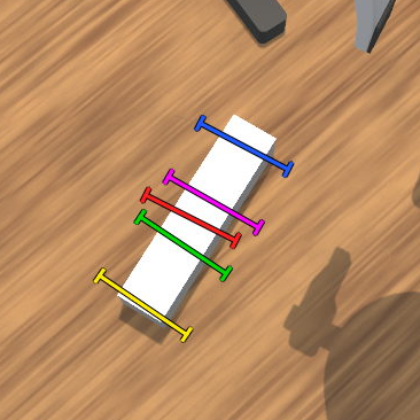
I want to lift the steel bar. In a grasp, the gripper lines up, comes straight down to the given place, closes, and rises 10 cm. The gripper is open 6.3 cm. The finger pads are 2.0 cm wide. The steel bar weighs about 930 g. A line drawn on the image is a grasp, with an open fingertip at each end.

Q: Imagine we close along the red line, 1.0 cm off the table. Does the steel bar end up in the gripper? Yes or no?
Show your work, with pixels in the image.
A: Open fingertips: (145, 195) and (235, 240)
Way in: clear.
The fingers overlap it by 2.0 cm from their tips.
Width at the pads: 3.0 cm
Once gripped, the pads press on it head-on.
Weight: about 930 g
Center of mass: (199, 221), 0.1 cm horizontally from the middle of where it's gripped
The pads can hold that.
Answer: Yes
